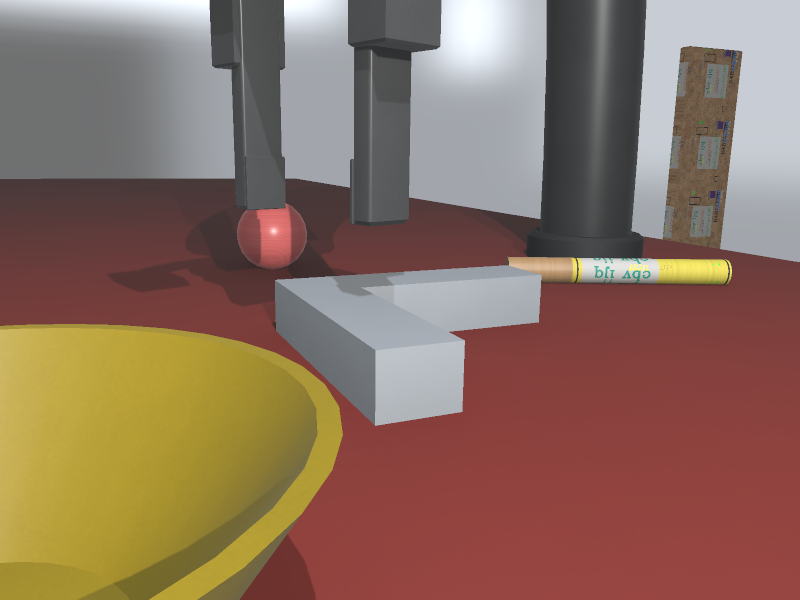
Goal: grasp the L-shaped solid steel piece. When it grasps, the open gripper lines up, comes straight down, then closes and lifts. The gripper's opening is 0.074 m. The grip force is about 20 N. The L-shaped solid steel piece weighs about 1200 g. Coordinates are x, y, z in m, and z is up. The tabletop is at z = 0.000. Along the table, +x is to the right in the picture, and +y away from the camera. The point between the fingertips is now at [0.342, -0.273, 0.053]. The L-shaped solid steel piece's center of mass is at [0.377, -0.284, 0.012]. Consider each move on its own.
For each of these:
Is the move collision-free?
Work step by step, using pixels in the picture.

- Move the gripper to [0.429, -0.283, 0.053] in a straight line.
Path of the gripper's tip: [314, 215] to [523, 220]
Height above the table: 0.053 m to 0.053 m
Nothing is in the way.
Answer: Yes

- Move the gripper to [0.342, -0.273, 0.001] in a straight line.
Path of the gripper's tip: [314, 215] to [315, 334]
Height above the table: 0.053 m to 0.001 m
After 0.031 m, a finger hits the L-shaped solid steel piece at [378, 297].
Answer: No
